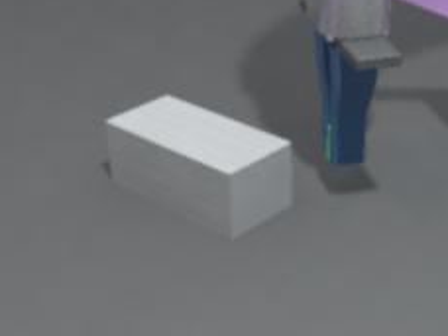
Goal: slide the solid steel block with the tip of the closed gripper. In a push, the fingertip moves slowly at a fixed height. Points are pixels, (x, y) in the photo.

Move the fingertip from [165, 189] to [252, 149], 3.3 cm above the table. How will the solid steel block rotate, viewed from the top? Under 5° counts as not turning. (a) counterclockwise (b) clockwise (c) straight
a
